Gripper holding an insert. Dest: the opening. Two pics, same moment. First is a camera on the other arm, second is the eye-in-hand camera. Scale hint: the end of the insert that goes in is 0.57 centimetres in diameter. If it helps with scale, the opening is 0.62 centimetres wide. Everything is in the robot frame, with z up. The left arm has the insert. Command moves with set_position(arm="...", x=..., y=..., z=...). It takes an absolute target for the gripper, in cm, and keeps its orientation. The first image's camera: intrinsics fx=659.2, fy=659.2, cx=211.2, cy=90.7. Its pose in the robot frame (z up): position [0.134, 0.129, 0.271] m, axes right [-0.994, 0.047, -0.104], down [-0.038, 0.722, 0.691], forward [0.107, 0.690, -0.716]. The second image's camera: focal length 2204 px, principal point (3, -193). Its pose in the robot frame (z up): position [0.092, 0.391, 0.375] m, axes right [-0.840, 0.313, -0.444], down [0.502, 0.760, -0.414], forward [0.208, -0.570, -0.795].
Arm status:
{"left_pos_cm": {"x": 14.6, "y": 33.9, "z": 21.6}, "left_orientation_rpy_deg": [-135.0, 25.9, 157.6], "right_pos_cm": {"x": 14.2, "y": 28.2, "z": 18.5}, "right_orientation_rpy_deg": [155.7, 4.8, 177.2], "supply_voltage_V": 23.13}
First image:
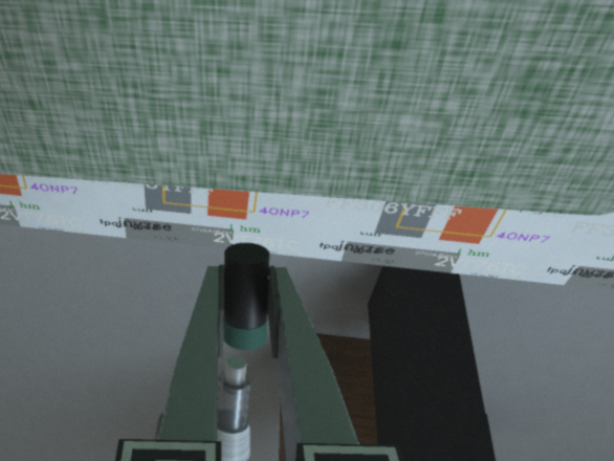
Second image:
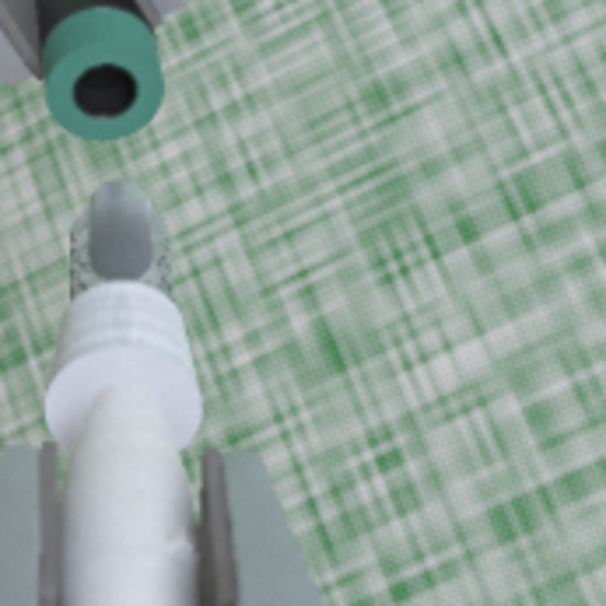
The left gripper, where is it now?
{"x": 14.6, "y": 33.9, "z": 21.6}
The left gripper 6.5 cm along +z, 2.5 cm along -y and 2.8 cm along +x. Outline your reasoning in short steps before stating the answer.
Now at {"x": 14.6, "y": 33.9, "z": 21.6}
Move by {"x": 2.8, "y": -2.5, "z": 6.5}
x: 14.6 + 2.8 = 17.4
y: 33.9 - 2.5 = 31.4
z: 21.6 + 6.5 = 28.1
Answer: set_position(arm="left", x=17.4, y=31.4, z=28.1)
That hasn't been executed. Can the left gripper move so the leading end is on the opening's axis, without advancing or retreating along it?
set_position(arm="left", x=14.4, y=33.7, z=22.0)
